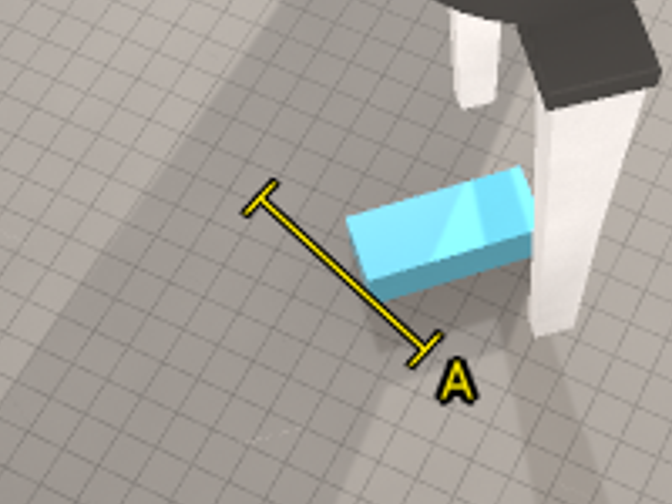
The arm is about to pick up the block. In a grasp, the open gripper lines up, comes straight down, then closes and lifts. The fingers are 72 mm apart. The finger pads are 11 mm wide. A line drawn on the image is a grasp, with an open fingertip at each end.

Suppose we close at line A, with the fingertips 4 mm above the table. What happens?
It slips out as the fingers close.
